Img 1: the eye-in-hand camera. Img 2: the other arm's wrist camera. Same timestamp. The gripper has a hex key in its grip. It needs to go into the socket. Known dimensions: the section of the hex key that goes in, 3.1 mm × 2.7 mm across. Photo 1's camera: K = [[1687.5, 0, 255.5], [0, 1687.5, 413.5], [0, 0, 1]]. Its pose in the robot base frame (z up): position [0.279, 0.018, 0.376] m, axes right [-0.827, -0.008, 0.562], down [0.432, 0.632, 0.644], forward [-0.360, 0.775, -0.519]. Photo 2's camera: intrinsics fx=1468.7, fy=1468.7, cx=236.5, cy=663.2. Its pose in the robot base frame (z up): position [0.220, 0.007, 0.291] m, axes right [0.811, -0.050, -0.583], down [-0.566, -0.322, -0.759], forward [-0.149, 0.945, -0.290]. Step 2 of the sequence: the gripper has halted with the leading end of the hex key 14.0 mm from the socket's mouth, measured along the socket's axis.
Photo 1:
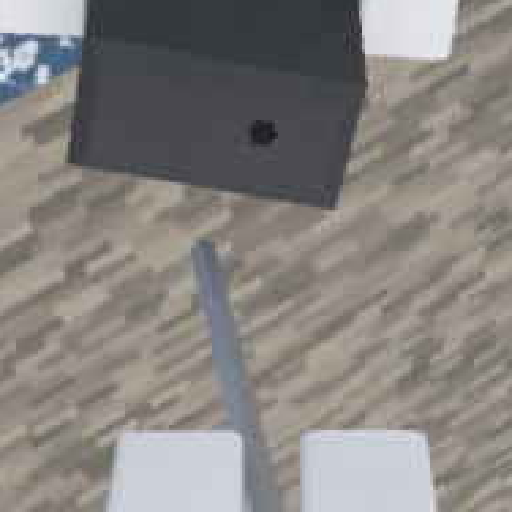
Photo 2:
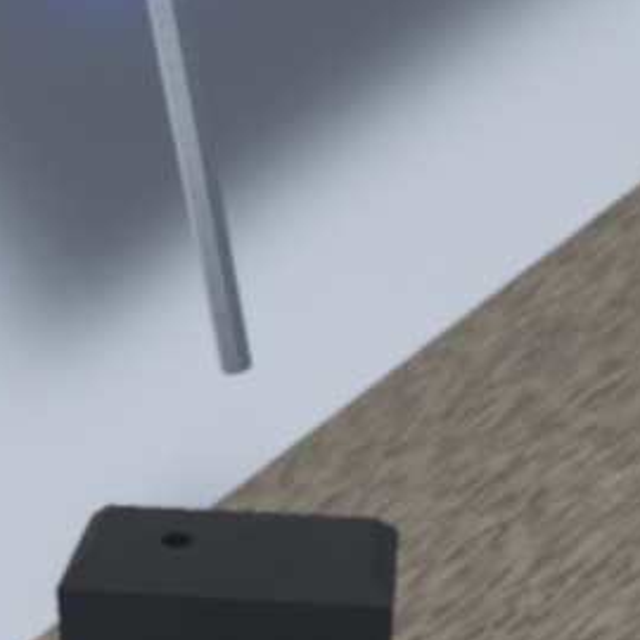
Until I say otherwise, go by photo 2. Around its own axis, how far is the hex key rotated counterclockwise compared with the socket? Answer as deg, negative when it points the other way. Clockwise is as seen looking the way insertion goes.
-7
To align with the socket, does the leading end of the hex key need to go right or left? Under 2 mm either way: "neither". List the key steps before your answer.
Tip at [236, 370], socket at [177, 540]
Gap along the axis ≈ 14.0 mm
Pushed straight in, it lands at [237, 510]
Its miss has a component of 60.9 px right
Scale that way ≈ 10.71 px/mm
Offset = 60.9 / 10.71 = 5.7 mm
Final answer: Left
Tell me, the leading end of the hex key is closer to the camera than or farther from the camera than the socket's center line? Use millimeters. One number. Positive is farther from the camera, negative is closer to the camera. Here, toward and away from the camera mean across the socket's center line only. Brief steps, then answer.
Photo 2: tip at [236, 370], socket at [177, 540]
Photo 1: tip at [203, 250], socket at [262, 133]
Let g be the gap along the axis, d the offset away from photo 2's camera, and s the offset to the right in photo 2
s ≈ 5.7 mm
In photo 2 it looks 15.1 mm out along the axis: 0.9 g + 0.45 d - 0.01 s = 15.1
In photo 1 it looks 11.8 mm out along the axis: 0.48 g + 0.88 d - 0.03 s = 11.8
Solving: g = 13.8 mm, d = 6.1 mm
Final answer: 6.1
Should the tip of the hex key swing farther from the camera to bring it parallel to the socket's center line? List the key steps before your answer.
If it were straight, the hex key would be seen about 70° from end-on
It's seen about 72° from end-on
Its back end leans 72 - 70 = 2° farther from the camera, so its tip points closer to the camera
Final answer: Yes
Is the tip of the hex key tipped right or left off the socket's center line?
Right
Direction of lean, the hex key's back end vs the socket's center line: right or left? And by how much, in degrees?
Left, 10 degrees
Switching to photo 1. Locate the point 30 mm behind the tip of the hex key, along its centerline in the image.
[251, 443]
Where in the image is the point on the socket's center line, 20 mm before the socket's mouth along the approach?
[261, 234]
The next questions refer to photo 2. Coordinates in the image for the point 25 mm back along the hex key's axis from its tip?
[181, 79]
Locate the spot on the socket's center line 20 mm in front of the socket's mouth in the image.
[170, 327]
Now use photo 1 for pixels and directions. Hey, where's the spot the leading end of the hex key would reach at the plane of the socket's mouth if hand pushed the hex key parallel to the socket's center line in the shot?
[207, 180]
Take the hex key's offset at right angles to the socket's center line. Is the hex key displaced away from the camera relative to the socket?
Yes
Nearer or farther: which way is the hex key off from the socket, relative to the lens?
Farther
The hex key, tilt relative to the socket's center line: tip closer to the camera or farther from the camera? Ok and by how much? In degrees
Closer, 2 degrees
